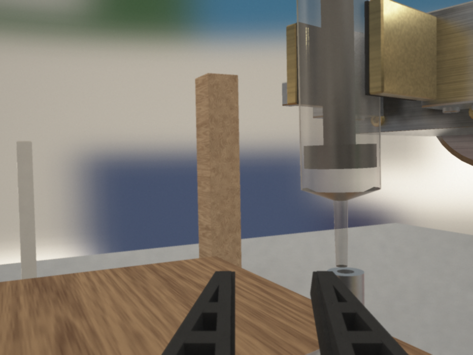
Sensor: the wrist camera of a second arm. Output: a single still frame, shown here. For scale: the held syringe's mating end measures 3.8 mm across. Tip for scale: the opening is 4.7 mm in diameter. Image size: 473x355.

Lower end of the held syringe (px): (341, 266)
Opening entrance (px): (345, 271)
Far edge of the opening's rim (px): (345, 269)
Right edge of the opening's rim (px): (354, 271)
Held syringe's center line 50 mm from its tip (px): (338, 78)
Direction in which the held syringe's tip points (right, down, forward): [0.03, 1.00, 0.06]
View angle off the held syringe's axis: 76.0°
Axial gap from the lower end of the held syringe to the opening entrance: 2 mm
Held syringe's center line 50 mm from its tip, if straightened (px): (340, 78)
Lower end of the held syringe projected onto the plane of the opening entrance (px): (341, 272)
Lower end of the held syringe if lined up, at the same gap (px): (345, 264)
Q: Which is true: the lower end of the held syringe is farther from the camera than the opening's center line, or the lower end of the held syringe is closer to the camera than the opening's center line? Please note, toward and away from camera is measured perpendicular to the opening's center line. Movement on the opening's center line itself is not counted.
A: Closer
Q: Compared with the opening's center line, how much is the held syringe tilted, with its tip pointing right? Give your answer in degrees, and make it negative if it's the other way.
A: 0.5
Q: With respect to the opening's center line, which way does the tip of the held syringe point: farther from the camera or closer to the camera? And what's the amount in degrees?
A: Farther, 0.8°
